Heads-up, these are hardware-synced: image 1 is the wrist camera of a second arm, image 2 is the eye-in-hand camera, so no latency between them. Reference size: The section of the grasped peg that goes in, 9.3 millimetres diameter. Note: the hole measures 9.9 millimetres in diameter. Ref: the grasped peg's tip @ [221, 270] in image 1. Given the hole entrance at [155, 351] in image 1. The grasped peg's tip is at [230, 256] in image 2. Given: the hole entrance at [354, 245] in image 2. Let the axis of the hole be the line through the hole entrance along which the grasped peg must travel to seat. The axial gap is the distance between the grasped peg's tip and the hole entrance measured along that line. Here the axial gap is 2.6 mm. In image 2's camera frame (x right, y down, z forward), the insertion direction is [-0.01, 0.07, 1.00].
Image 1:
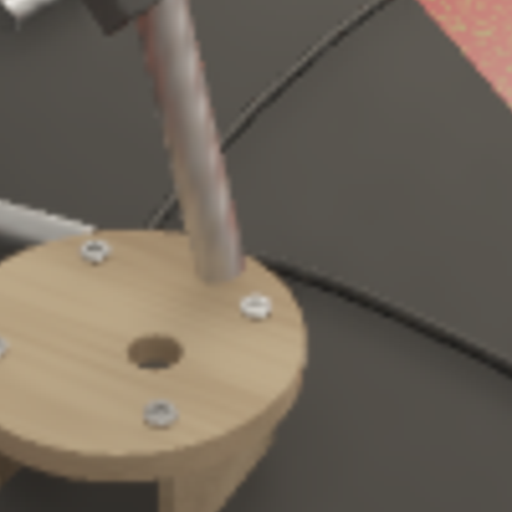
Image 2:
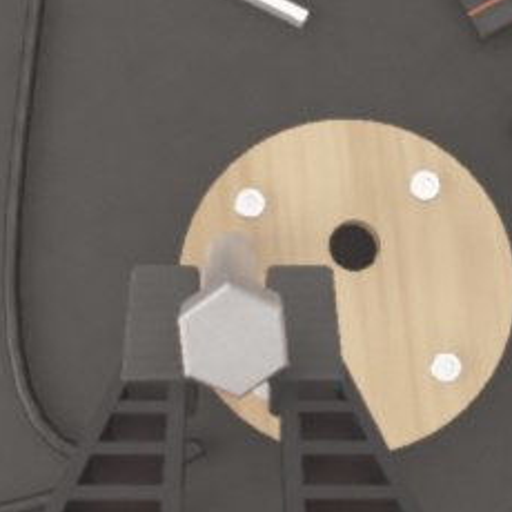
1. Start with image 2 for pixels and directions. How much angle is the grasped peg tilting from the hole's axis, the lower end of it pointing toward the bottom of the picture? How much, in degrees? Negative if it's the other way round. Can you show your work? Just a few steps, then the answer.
Lower end at [230, 256]
50 mm back along its center line: [232, 303]
If it were straight, that would be at [230, 214]
The difference has a component of 87.4 px toward the bottom of the picture
At about 6.87 px/mm, that's 87.4 / 6.87 = 12.7 mm
Its upper end leans asin(12.7 / 50) = 15° that way, so its lower end points toward the top of the picture
Final answer: -15

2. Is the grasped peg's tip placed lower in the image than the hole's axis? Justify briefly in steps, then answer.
Lower end at [230, 256], hole at [354, 245]
Gap along the axis ≈ 2.6 mm
Pushed straight in, it lands at [231, 257]
Its miss has a component of 12.2 px toward the bottom of the picture
Scale that way ≈ 5.31 px/mm
Offset = 12.2 / 5.31 = 2.3 mm
Final answer: Yes

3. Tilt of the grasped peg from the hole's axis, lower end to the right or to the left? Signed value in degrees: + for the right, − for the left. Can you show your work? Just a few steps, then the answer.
Lower end at [230, 256]
50 mm back along its center line: [232, 303]
If it were straight, that would be at [230, 214]
The difference has a component of 2.1 px to the right
At about 6.91 px/mm, that's 2.1 / 6.91 = 0.3 mm
Its upper end leans asin(0.3 / 50) = 0° that way
Final answer: 0

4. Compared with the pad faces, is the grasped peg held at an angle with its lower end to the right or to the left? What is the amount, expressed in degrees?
0°

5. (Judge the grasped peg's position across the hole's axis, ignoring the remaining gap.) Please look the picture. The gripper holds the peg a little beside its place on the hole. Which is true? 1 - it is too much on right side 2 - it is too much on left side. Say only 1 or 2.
2

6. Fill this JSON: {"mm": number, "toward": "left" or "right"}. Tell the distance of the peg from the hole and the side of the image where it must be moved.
{"mm": 23.1, "toward": "right"}
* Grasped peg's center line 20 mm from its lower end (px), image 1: [198, 172]
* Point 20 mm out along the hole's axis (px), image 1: [152, 257]
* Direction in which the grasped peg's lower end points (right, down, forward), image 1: [0.21, 0.84, 0.50]
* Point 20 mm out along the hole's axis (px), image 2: [365, 230]
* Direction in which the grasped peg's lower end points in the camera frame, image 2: [-0.02, -0.18, 0.98]
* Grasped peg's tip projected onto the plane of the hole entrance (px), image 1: [221, 282]

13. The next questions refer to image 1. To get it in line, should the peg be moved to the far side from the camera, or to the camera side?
To the camera side, 20.0 mm.
